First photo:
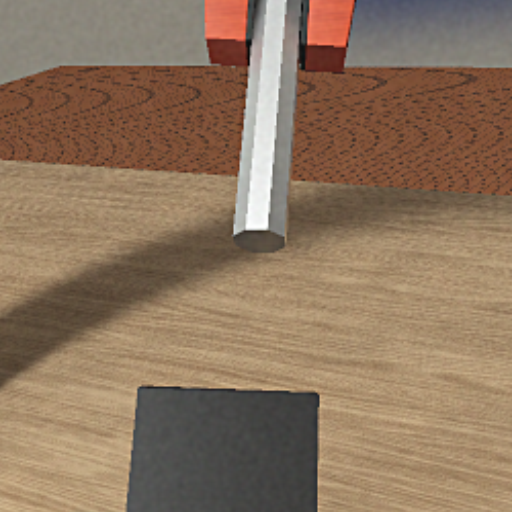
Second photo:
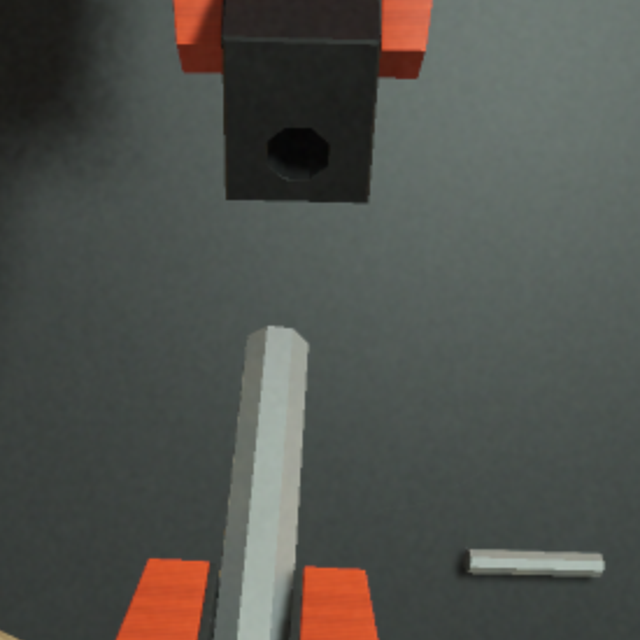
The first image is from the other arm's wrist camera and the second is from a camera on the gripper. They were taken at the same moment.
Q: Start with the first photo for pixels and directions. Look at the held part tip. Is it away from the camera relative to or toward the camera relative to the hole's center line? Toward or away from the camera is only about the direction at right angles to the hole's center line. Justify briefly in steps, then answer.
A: The first photo: tip at [259, 241], hole at [233, 437]
The second photo: tip at [276, 348], hole at [297, 154]
Let g be the gap along the axis, d the offset away from the first photo's camera, and s the offset to the right in the first photo
s ≈ 2.0 mm
In the first photo it looks 25.2 mm out along the axis: 0.95 g - 0.3 d = 25.2
In the second photo it looks 21.3 mm out along the axis: 0.59 g + 0.81 d + 0.02 s = 21.3
Solving: g = 28.3 mm, d = 5.6 mm
Final answer: Away

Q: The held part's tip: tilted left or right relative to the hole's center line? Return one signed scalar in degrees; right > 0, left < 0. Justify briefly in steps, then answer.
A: Tip at [259, 241]
30 mm back along its center line: [275, 53]
If it were straight, that would be at [268, 54]
The difference has a component of 7.1 px right
At about 7.01 px/mm, that's 7.1 / 7.01 = 1.0 mm
Its tail end leans asin(1.0 / 30) = 2° that way, so its tip points left
Final answer: -2

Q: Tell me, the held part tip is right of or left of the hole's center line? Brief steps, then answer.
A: Tip at [259, 241], hole at [233, 437]
Gap along the axis ≈ 28.3 mm
Pushed straight in, it lands at [249, 452]
Its miss has a component of 17.0 px right
Scale that way ≈ 8.59 px/mm
Offset = 17.0 / 8.59 = 2.0 mm
Final answer: Right

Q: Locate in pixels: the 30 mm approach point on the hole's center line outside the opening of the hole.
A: [245, 207]

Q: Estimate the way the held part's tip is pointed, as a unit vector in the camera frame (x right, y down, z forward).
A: [-0.07, 0.89, -0.44]

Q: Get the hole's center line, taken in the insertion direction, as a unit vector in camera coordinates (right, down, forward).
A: [-0.04, 0.89, -0.46]

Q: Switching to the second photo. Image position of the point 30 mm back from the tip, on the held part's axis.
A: [256, 574]

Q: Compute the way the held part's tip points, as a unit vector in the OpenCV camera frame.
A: [0.05, -0.67, 0.74]

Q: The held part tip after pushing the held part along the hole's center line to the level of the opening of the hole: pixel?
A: [282, 191]

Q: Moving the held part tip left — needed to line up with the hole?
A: No

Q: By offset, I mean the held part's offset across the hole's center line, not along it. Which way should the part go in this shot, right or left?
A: It should go right.

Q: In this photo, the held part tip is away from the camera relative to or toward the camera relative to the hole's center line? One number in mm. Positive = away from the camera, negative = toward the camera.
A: 5.8
